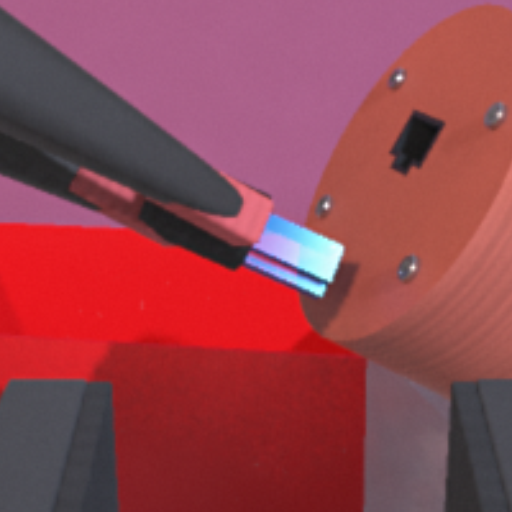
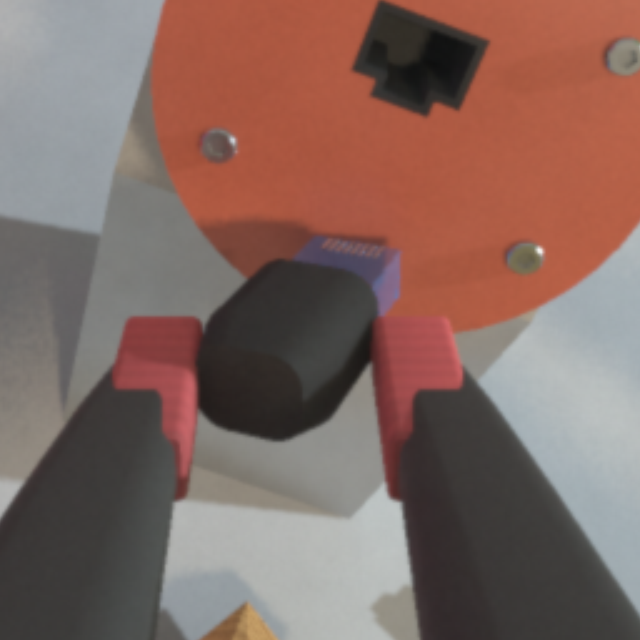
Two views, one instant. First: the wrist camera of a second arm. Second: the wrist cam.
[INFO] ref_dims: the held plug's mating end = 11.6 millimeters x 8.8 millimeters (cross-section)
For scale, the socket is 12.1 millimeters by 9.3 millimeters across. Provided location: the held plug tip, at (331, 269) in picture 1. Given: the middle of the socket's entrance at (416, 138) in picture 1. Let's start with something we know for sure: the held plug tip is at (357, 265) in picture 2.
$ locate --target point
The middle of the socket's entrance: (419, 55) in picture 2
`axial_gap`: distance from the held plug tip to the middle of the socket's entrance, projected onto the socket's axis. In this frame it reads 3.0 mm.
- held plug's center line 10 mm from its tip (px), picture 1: (279, 246)
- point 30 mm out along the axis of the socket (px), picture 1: (279, 57)
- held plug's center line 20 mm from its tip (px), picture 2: (300, 331)
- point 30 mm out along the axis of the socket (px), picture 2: (428, 135)
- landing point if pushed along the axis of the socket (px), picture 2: (358, 255)
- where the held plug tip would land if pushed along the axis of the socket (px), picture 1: (345, 277)

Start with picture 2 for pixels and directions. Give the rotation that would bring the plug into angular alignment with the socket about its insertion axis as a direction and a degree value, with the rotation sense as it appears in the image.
clockwise 20 deg

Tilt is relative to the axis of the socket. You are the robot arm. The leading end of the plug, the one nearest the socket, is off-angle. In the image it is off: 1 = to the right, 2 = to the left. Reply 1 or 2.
1

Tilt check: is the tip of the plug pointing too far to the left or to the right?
right

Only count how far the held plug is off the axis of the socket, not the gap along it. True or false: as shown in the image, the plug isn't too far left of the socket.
False

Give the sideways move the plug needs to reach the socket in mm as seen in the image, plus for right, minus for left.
+8 mm

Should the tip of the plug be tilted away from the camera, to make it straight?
No

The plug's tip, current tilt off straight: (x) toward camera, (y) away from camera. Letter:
y

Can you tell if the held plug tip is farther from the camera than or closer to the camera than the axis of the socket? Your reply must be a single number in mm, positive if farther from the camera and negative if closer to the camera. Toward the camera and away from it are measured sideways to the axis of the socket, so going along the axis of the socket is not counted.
27

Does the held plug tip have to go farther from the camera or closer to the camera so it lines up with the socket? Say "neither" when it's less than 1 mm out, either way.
closer

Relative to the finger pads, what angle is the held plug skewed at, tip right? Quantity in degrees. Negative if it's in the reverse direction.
22

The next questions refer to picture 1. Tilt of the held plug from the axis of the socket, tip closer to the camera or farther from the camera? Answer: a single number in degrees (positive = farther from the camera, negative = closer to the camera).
-17

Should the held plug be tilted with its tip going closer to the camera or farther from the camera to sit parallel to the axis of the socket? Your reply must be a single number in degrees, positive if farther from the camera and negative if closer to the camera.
17
